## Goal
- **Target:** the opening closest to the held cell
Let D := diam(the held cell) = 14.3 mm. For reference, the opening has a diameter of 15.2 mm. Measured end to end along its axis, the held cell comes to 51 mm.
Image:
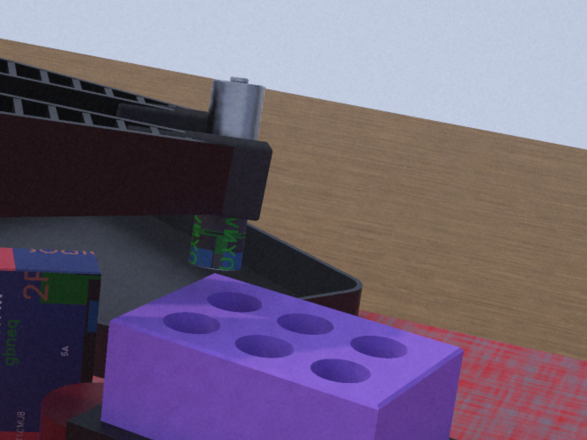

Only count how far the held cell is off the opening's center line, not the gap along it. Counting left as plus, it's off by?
6.5 mm

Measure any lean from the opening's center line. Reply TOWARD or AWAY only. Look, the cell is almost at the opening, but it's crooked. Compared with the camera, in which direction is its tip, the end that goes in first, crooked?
TOWARD

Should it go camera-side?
Yes.

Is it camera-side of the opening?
No.

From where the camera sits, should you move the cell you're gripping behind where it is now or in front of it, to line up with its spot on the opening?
In front
